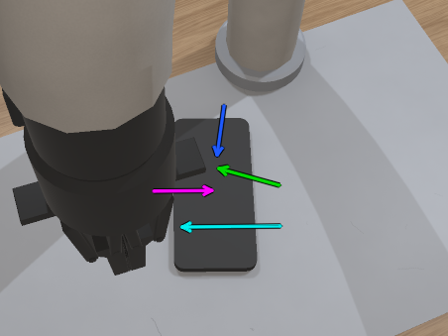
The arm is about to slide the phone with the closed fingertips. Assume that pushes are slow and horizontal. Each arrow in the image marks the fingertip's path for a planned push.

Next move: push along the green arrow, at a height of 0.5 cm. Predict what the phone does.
It slides, and turns counterclockwise by about 25° (seen from above).

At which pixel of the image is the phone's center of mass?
(213, 191)

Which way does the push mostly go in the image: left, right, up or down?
left

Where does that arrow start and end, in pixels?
From (279, 185) to (219, 168)
